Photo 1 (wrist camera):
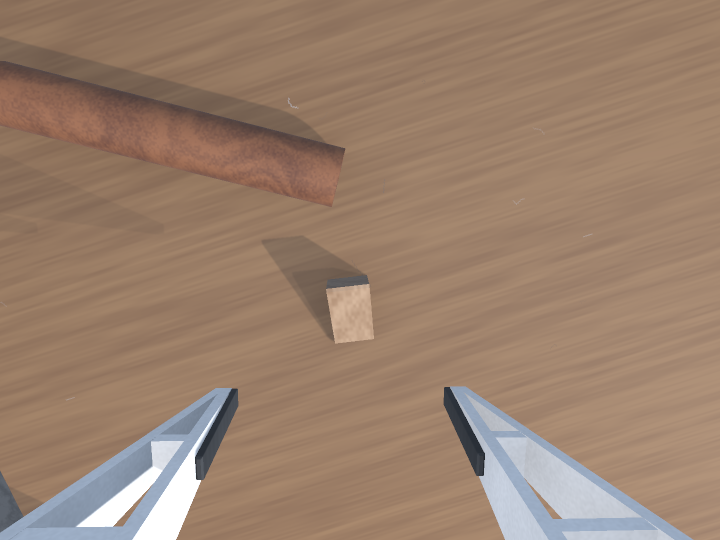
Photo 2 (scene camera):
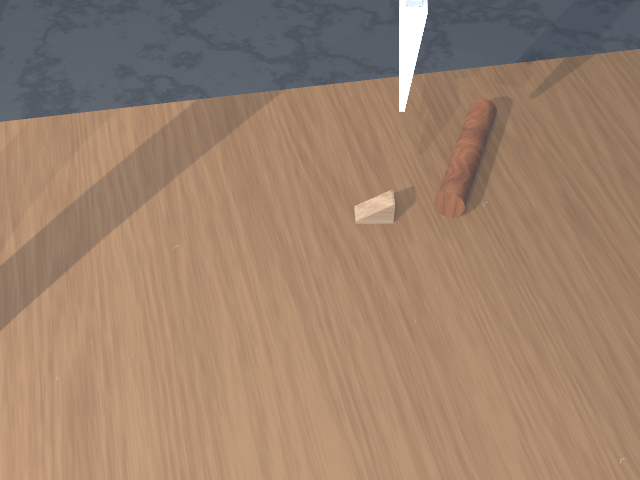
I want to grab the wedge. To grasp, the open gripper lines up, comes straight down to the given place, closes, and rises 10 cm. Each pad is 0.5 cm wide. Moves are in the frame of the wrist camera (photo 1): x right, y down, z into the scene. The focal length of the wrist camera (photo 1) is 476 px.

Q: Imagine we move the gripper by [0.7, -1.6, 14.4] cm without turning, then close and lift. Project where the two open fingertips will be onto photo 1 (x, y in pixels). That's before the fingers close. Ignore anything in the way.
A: [316, 299] and [410, 299]

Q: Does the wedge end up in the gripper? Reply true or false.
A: true

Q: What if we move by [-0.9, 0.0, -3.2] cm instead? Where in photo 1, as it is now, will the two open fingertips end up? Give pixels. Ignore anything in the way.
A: [145, 442] and [425, 439]

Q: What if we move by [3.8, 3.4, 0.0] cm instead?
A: [385, 531] and [588, 527]

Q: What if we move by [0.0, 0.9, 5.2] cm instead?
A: [274, 384] and [418, 383]

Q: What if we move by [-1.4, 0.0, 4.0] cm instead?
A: [227, 365] and [382, 364]
